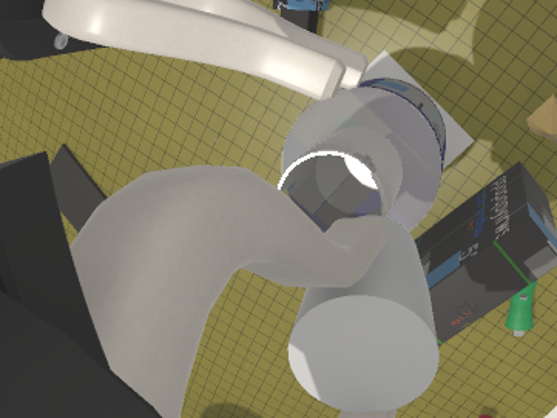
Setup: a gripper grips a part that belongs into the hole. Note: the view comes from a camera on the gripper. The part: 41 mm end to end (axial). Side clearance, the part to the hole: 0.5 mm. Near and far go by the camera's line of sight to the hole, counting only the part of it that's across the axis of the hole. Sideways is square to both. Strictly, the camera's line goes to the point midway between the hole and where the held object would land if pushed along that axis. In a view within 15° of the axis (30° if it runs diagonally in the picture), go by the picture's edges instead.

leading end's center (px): x=372, y=256
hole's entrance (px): x=328, y=207
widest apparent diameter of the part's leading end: 89 px
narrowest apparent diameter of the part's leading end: 79 px
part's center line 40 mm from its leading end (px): x=363, y=354
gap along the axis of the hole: 8.3 mm
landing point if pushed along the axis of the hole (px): x=377, y=245
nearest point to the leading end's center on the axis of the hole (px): x=321, y=217
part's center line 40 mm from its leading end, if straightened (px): x=343, y=333

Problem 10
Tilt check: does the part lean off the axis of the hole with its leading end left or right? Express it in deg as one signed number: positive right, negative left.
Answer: -8.0

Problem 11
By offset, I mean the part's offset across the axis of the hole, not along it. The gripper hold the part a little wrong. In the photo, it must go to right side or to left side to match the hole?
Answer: Left side

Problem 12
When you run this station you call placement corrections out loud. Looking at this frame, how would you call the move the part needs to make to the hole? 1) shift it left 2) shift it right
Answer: 1

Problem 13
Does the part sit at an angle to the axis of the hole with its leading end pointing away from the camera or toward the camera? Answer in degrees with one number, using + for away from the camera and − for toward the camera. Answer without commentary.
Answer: -3.7

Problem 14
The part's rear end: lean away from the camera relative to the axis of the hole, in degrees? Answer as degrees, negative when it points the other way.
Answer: 3.7

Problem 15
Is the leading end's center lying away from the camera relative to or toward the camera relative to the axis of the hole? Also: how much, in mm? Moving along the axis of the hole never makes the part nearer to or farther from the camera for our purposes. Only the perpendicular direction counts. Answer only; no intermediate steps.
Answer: away, 2.5 mm

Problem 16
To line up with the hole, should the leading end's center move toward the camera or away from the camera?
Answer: toward
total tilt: 8.8°
